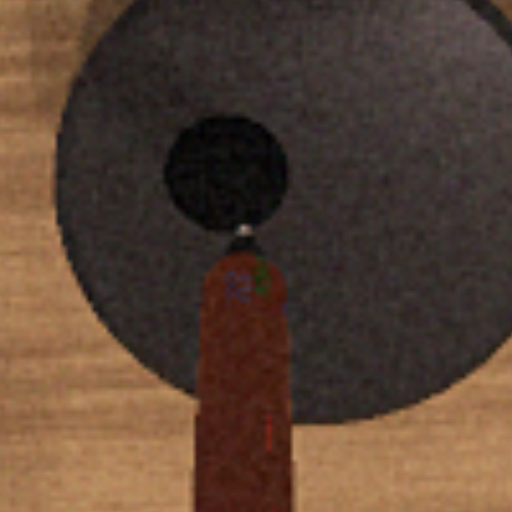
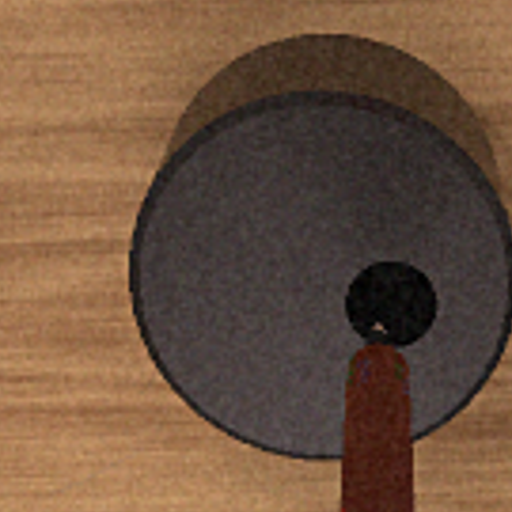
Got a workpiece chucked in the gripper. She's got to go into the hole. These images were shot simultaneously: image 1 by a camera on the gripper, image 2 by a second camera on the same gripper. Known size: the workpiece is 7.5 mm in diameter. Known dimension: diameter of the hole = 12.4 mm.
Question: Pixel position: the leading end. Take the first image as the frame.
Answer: [244, 228]
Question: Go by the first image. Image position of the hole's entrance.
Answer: [227, 174]
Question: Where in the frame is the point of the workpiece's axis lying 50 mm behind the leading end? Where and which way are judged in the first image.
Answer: [243, 454]
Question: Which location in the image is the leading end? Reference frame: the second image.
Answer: [378, 326]
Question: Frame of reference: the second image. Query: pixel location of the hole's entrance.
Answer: [391, 304]
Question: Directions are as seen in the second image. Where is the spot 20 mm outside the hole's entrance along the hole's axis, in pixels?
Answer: [392, 357]
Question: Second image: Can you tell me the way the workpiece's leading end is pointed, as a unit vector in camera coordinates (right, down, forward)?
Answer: [-0.08, -0.43, 0.90]
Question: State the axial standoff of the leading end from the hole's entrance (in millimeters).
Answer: 12 mm
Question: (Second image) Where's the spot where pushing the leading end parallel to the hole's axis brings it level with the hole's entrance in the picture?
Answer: [378, 295]
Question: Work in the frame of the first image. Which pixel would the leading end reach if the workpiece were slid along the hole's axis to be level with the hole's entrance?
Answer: [244, 186]
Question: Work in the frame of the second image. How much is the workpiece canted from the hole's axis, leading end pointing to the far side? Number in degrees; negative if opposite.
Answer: 0
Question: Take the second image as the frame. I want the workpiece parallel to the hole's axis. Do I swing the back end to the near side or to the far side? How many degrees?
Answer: 0 degrees
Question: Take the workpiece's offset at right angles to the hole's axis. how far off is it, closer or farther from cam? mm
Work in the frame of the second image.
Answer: closer, 1 mm
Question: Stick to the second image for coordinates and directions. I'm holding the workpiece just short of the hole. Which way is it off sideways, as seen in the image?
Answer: Left.
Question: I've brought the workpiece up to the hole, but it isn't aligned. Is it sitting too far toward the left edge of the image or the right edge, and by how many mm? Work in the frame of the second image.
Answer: The left edge, 2 mm
